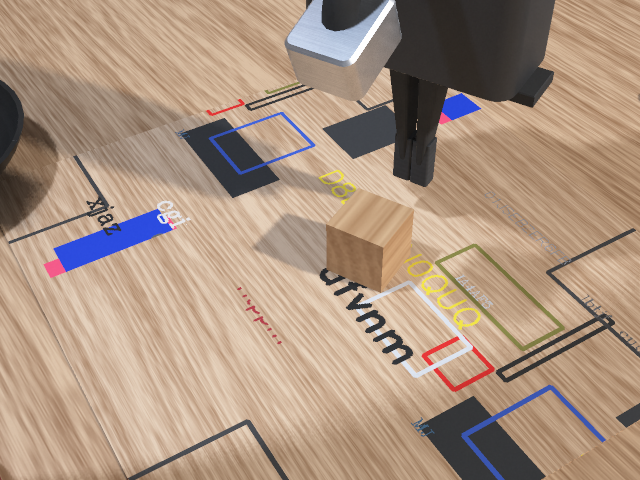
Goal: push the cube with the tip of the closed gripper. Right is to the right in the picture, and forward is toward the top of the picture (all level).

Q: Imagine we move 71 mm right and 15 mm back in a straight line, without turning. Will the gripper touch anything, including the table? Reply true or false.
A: false
